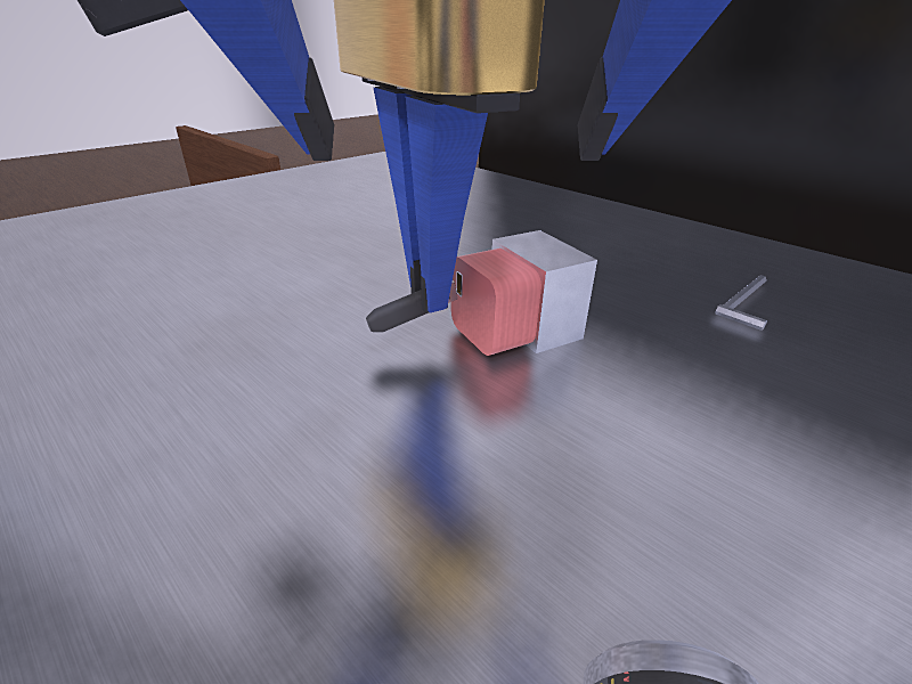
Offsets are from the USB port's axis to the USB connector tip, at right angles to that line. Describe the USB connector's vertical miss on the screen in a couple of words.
Too far down

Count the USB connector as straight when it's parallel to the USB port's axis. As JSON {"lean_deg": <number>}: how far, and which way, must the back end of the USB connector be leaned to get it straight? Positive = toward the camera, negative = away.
{"lean_deg": 9}

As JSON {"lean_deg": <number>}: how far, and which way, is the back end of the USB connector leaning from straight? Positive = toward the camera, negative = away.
{"lean_deg": -9}

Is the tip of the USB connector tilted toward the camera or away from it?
toward

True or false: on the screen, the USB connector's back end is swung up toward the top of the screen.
False

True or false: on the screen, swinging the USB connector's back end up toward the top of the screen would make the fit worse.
False
